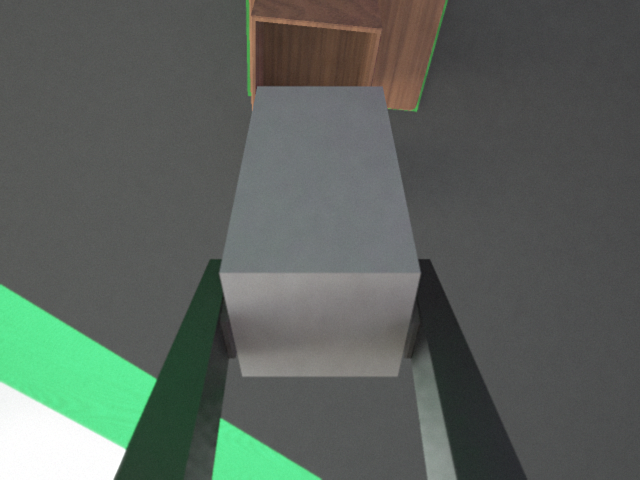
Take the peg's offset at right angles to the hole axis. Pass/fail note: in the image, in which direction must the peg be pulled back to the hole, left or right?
Left

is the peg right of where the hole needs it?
yes

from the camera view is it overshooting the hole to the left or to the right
to the right

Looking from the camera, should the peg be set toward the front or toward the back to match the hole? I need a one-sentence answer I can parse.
It should be set toward the front.

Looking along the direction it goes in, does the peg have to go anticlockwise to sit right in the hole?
No

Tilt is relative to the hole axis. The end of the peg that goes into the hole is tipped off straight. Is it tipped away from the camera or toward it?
away
